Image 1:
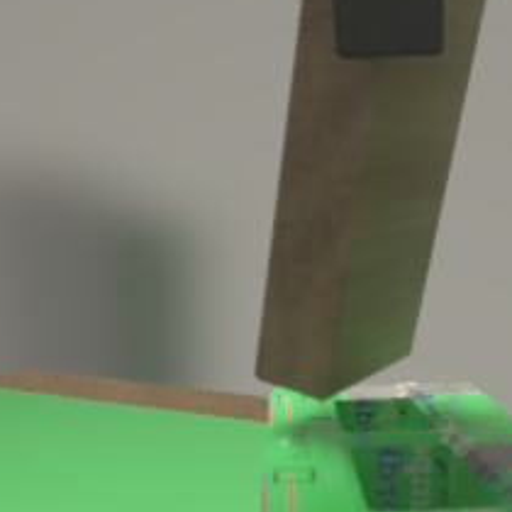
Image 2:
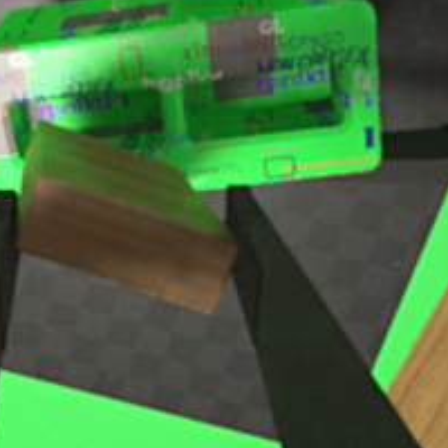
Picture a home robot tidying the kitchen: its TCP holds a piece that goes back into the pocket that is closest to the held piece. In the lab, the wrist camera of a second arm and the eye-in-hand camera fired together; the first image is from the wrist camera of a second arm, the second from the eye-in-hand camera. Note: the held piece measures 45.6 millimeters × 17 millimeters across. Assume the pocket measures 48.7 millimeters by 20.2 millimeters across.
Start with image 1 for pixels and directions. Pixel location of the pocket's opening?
[381, 407]
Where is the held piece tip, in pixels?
[338, 367]
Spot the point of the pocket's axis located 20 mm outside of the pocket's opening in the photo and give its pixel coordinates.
[380, 319]
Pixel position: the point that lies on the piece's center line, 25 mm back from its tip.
[357, 254]
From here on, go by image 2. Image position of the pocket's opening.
[86, 127]
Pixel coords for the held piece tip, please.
[99, 168]
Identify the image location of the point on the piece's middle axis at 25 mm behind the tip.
[106, 186]
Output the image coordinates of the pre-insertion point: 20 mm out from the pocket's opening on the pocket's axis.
[78, 152]
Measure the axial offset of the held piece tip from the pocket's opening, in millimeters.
10
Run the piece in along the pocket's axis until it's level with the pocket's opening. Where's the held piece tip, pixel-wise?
[103, 155]
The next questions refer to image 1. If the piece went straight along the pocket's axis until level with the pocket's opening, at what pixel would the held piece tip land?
[339, 412]
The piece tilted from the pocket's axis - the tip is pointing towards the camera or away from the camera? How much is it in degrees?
11° away
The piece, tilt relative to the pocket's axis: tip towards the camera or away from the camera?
away
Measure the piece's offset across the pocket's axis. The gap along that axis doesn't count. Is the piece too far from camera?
No
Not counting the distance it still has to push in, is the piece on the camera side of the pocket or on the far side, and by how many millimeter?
On the camera side, 5 mm.
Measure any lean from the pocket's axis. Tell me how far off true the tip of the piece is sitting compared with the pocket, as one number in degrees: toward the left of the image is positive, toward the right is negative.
11°
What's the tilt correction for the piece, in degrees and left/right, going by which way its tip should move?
11° right
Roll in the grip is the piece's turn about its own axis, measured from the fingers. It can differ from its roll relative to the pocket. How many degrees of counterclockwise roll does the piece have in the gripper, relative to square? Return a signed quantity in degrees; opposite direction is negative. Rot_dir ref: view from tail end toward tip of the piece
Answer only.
-22
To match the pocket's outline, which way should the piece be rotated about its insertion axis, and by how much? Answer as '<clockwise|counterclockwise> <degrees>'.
counterclockwise 30
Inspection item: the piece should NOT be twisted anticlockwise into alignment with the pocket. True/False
False
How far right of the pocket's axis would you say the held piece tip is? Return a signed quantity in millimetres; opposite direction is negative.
-10
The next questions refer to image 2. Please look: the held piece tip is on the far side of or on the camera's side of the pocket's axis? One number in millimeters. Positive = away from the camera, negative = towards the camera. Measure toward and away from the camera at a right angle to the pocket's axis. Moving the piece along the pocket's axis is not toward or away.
7
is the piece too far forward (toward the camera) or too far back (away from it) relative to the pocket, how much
too far back, 7 mm
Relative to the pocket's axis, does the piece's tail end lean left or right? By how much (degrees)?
7° right
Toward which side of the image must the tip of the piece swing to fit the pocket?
Right
